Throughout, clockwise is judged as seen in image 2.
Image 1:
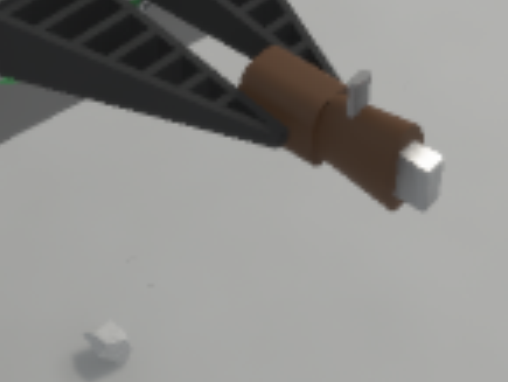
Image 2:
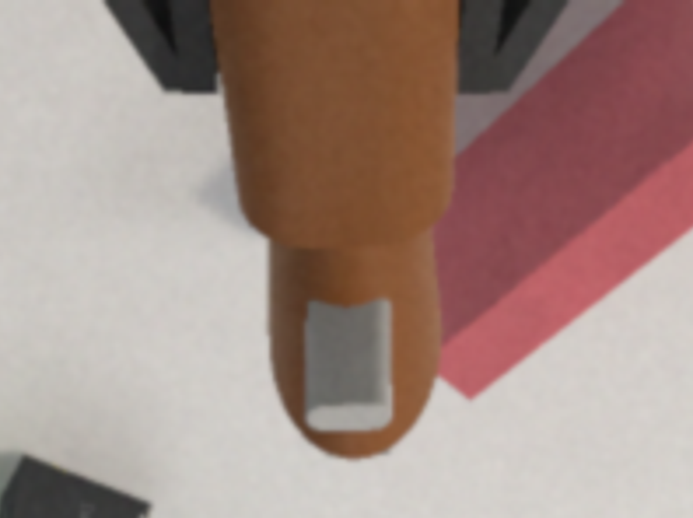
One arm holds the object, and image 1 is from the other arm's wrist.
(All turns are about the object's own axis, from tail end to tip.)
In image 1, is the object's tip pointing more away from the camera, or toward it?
Toward
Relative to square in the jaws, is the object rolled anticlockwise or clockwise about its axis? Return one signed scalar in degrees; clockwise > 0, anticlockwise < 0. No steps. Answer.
0
